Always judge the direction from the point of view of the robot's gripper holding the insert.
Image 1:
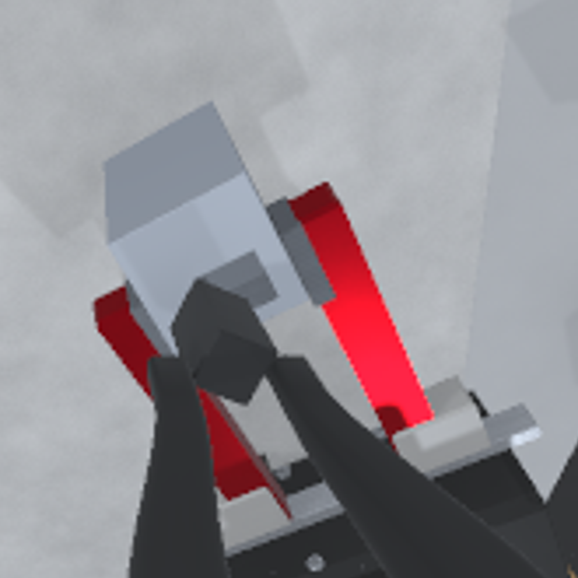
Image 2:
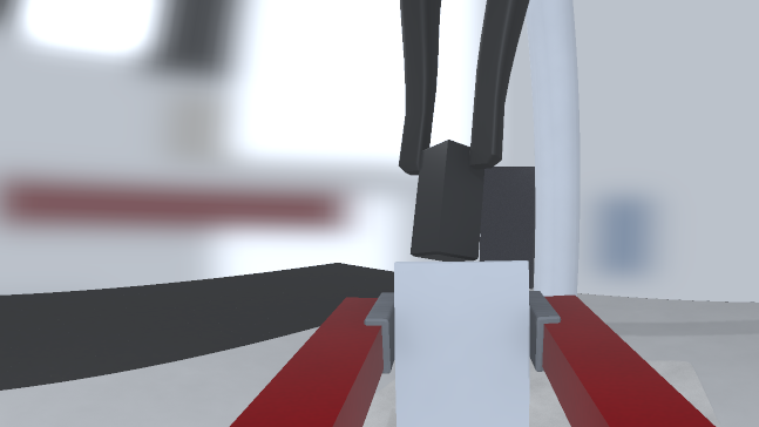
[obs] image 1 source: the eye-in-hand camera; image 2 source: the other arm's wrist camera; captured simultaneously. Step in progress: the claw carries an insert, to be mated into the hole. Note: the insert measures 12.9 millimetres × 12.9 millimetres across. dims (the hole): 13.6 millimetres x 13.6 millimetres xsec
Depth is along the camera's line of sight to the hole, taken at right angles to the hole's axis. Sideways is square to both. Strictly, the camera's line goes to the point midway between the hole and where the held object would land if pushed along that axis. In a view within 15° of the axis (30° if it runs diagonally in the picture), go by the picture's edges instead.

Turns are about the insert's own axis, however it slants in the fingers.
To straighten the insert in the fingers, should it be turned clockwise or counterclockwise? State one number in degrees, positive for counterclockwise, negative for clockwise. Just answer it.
+23
